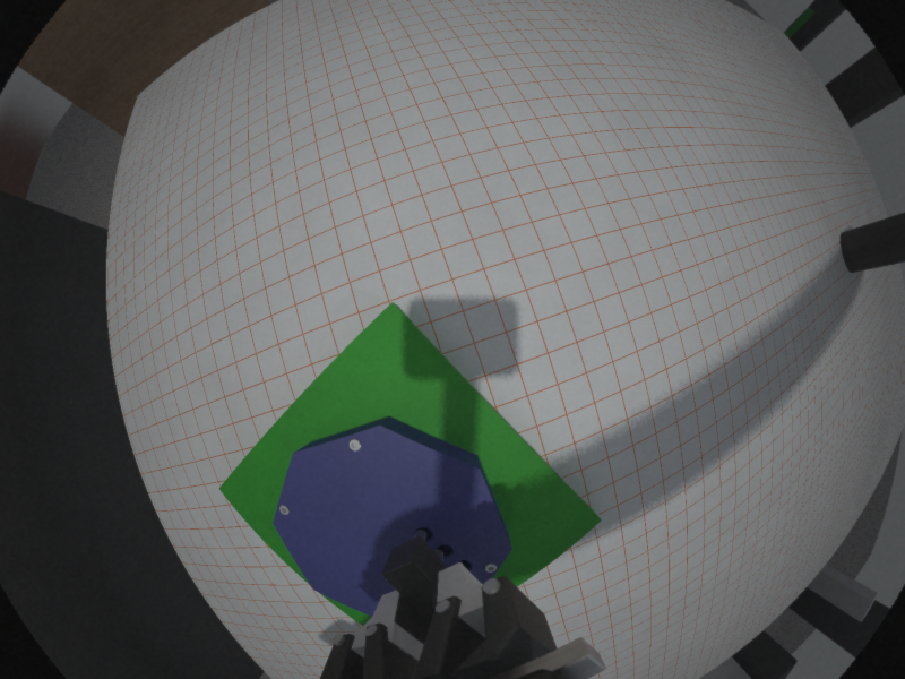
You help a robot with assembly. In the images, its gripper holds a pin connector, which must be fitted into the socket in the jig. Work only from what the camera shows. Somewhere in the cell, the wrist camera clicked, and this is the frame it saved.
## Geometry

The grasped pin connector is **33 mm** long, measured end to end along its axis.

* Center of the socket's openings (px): (444, 551)
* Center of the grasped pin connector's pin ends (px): (437, 553)
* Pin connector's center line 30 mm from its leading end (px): (431, 598)
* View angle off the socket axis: 36.2°
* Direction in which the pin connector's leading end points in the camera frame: [0.03, 0.08, 1.00]
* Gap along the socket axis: 0.8 mm
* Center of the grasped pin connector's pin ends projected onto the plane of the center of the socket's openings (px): (438, 552)
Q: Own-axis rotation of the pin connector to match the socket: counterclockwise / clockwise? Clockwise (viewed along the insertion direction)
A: Counterclockwise
